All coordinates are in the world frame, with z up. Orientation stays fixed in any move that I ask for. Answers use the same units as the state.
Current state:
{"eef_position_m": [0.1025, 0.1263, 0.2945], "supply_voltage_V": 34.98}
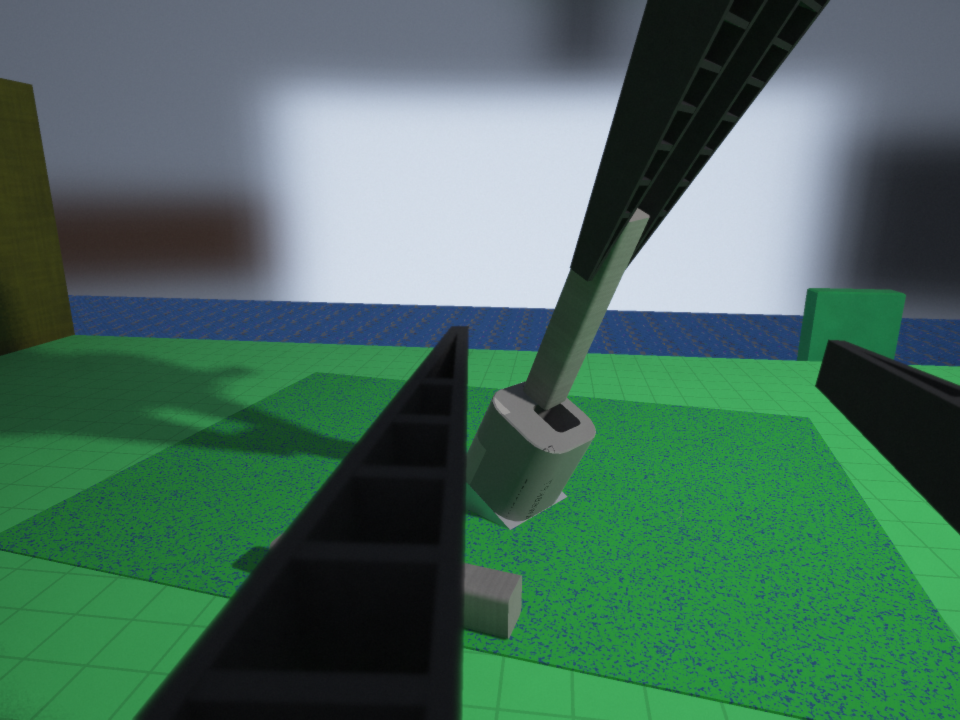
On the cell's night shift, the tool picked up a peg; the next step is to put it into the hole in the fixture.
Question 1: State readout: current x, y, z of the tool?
[0.1025, 0.1263, 0.2945]

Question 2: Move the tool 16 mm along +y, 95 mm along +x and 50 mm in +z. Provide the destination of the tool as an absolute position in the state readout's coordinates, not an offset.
[0.1975, 0.1423, 0.3445]

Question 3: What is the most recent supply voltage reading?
34.98 V
